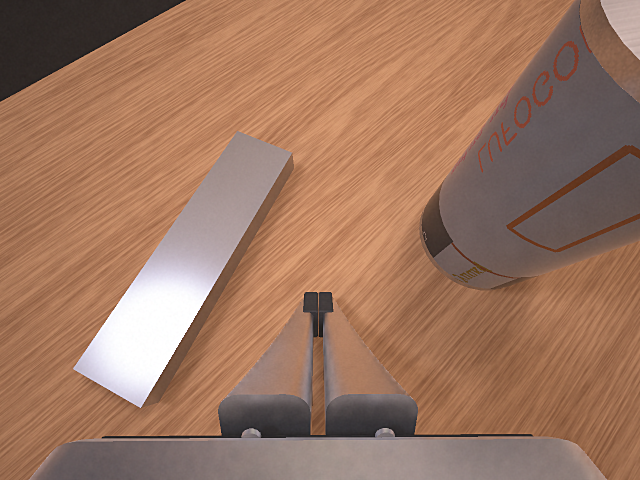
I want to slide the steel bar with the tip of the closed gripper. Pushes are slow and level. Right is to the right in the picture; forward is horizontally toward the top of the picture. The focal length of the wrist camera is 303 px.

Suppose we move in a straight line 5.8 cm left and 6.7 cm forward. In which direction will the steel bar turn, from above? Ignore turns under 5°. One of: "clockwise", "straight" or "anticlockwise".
anticlockwise

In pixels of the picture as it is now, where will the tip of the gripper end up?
(218, 187)

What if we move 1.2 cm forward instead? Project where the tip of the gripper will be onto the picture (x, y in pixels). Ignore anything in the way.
(318, 279)
